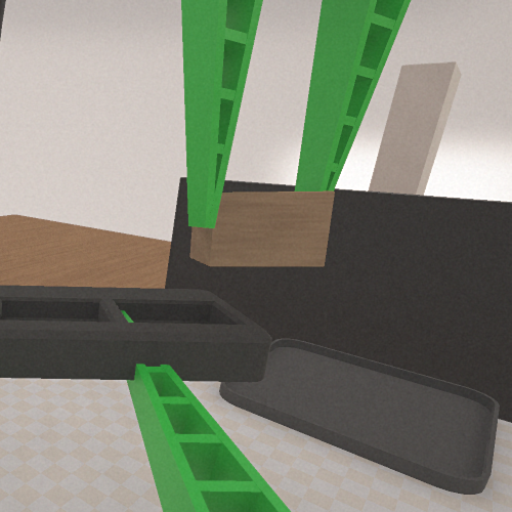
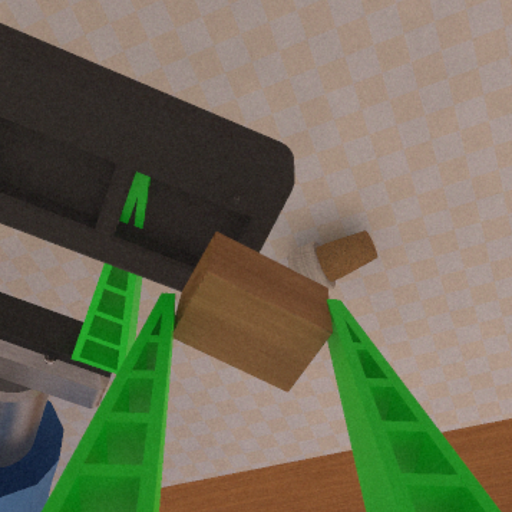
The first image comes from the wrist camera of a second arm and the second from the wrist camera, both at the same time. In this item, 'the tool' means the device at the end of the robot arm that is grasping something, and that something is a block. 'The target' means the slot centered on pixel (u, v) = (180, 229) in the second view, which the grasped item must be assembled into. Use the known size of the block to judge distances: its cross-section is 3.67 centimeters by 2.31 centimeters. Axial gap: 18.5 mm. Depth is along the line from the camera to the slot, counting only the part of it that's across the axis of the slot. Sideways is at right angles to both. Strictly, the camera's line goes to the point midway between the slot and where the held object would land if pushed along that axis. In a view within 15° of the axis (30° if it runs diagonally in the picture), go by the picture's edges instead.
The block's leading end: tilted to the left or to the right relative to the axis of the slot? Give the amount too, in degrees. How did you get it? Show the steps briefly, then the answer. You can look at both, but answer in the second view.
Leading end at (253, 289)
20 mm back along its center line: (250, 326)
If it were straight, that would be at (250, 331)
The difference has a component of 1.2 px to the left
At about 3.7 px/mm, that's 1.2 / 3.7 = 0.3 mm
Its rear end leans asin(0.3 / 20) = 1° that way, so its leading end points to the right
So: 1 deg right

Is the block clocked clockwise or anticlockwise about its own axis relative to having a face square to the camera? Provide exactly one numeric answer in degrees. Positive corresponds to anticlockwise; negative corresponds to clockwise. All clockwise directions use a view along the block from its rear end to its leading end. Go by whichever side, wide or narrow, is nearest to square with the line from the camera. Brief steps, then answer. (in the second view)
Across its leading end, its midline runs from (198, 262) to (307, 316)
Square to the camera, that would run from (192, 284) to (315, 295)
So it's rolled about 24° clockwise
So: -24

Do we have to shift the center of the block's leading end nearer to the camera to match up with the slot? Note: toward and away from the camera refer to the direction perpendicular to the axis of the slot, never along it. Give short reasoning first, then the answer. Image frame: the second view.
The second view: leading end at (253, 289), slot at (180, 229)
The first view: leading end at (251, 262), slot at (174, 310)
Let g be the gap along the axis, d the offset away from the second view's camera, and s the offset to the right in the second view
s ≈ 25.0 mm
In the second view it looks 11.4 mm out along the axis: 0.51 g + 0.85 d - 0.1 s = 11.4
In the first view it looks 20.5 mm out along the axis: 0.96 g - 0.24 d + 0.16 s = 20.5
Solving: g = 18.5 mm, d = 5.3 mm
So: yes

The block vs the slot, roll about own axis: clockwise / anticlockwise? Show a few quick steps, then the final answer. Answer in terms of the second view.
Across its leading end, its midline runs from (198, 262) to (307, 316)
Matched to the slot, that would run from (196, 266) to (309, 312)
So it's rolled about 5° clockwise
So: clockwise

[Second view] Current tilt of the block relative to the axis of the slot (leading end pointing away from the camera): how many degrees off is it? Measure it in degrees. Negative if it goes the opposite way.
5

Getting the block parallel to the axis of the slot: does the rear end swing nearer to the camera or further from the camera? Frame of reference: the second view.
further

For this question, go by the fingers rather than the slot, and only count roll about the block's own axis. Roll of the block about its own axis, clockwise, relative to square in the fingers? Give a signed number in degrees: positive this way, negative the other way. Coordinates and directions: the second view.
24
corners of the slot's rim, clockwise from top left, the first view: (115, 299), (212, 301), (242, 323), (130, 321)
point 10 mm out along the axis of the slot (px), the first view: (178, 284)
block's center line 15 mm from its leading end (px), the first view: (256, 219)
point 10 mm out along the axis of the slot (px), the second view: (176, 245)
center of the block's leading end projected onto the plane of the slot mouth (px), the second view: (256, 256)
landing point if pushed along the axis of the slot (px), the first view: (242, 311)

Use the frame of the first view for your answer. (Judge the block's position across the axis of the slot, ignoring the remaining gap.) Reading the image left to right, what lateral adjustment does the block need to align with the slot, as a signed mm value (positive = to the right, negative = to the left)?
-22.9 mm

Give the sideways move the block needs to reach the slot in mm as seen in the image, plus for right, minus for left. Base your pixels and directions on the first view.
-22.9 mm

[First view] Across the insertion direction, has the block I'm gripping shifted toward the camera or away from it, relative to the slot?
It has shifted away from the camera.

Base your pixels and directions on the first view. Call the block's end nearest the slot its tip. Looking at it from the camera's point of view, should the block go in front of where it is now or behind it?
front
